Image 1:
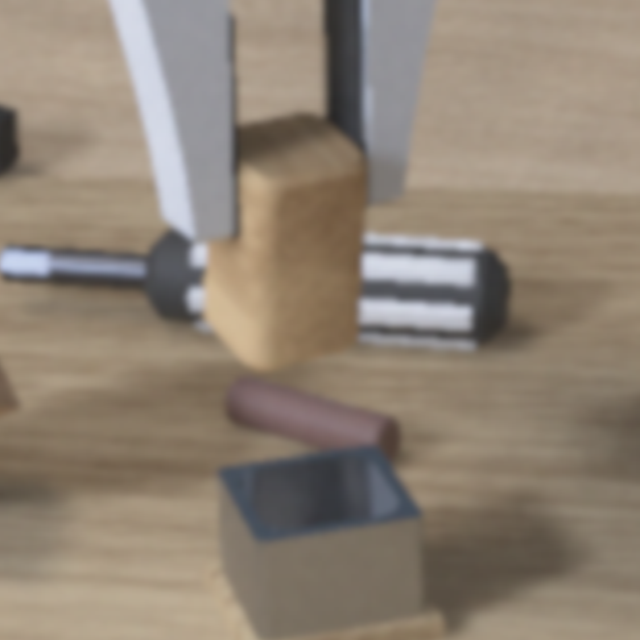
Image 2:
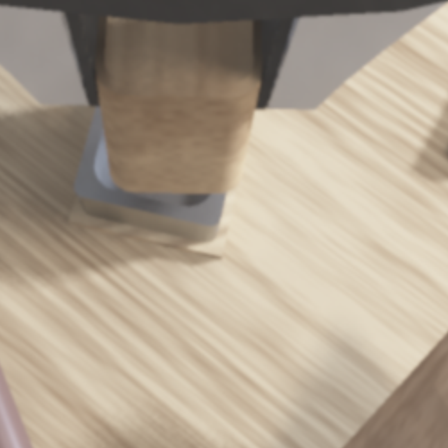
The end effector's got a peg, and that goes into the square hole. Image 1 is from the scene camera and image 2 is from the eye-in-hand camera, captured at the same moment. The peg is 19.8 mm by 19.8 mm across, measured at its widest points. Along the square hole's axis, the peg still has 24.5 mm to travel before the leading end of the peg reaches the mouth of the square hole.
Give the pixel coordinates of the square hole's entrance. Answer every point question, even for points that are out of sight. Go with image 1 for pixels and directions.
(318, 491)

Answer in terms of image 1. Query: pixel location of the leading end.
(280, 332)

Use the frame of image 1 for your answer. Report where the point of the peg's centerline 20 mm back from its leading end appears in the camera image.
(286, 217)

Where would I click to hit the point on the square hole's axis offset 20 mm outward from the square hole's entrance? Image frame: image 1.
(315, 371)

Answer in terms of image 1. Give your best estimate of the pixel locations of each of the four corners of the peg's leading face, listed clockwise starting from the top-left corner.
(205, 317), (305, 293), (357, 348), (255, 373)

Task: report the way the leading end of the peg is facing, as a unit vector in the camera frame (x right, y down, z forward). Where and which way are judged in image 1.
[-0.05, 0.93, 0.37]

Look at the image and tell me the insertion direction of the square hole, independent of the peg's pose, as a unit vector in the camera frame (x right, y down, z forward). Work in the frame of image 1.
[0.02, 0.97, 0.24]

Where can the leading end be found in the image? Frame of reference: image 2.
(176, 134)

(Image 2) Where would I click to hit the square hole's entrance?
(162, 140)

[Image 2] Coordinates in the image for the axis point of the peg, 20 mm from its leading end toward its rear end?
(178, 69)

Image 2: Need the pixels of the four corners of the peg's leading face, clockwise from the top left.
(122, 83), (233, 85), (234, 189), (116, 187)

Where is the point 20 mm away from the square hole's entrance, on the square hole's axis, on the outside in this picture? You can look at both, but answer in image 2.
(161, 104)

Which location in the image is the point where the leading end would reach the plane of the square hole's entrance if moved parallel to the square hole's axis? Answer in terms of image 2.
(176, 174)

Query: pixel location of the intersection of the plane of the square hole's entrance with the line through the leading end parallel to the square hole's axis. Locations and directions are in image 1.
(285, 479)

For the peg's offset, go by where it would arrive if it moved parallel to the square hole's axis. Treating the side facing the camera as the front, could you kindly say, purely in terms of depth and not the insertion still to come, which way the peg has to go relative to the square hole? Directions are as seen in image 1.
Toward the front

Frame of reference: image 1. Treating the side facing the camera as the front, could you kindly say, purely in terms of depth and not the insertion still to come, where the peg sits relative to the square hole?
Behind it

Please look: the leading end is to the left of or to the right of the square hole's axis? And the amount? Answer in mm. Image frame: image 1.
5 mm left

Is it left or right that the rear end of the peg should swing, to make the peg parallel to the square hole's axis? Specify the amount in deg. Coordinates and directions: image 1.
4° left

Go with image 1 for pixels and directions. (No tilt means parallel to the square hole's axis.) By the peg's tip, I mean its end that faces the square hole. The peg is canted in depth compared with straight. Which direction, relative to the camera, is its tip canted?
Away from the camera

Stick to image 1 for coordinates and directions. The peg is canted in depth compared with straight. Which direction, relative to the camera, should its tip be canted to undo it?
Toward the camera

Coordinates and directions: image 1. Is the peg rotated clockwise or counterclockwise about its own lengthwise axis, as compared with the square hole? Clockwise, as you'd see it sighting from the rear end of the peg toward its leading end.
counterclockwise

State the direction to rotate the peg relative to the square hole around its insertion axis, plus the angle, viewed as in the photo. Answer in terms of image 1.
clockwise, 12°

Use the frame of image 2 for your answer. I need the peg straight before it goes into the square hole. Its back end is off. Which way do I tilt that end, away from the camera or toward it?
Toward the camera.

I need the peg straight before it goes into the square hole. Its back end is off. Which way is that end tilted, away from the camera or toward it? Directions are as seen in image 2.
Away from the camera.
